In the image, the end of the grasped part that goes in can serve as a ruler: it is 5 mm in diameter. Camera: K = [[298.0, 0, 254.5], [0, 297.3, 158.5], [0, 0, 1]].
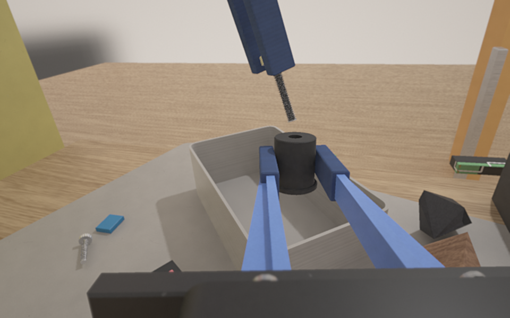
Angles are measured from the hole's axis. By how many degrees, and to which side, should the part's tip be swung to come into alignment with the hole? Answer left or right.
19 degrees, left

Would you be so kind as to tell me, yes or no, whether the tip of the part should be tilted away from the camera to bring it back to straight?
Yes

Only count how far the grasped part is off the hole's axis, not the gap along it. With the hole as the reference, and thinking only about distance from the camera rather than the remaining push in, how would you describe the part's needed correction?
Closer to the camera

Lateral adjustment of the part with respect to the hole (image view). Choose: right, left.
Right

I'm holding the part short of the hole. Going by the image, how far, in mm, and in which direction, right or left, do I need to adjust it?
1.6 mm, right

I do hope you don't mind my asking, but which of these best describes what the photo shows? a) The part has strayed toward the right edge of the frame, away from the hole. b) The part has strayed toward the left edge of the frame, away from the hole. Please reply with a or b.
b
